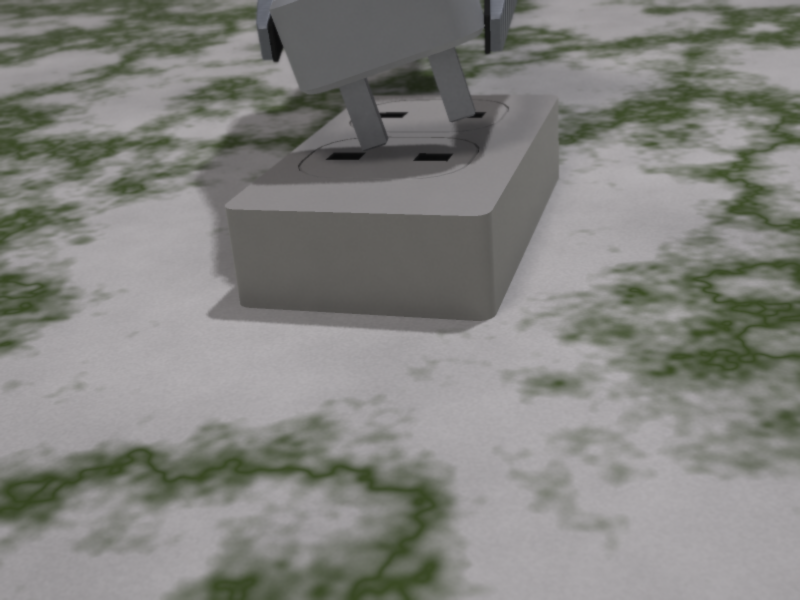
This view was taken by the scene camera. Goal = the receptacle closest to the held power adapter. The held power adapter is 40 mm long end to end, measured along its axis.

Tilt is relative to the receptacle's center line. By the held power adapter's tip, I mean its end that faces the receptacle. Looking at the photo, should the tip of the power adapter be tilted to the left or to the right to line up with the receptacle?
To the left.
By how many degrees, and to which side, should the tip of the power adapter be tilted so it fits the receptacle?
15° to the left
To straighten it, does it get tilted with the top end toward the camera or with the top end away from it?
Top toward
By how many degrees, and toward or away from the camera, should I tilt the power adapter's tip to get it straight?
4 degrees, away from the camera.
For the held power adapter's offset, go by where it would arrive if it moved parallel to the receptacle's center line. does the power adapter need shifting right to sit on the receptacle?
no
